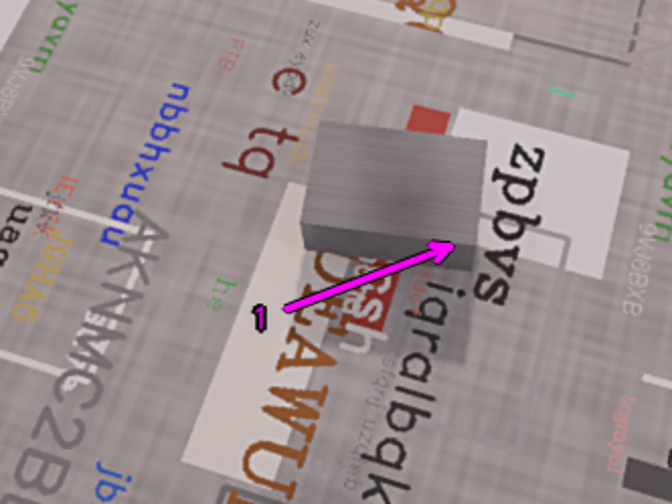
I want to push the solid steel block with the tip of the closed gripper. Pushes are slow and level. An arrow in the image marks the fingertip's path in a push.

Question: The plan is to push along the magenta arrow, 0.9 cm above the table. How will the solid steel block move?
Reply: It slides, and turns counterclockwise by about 10° (seen from above).
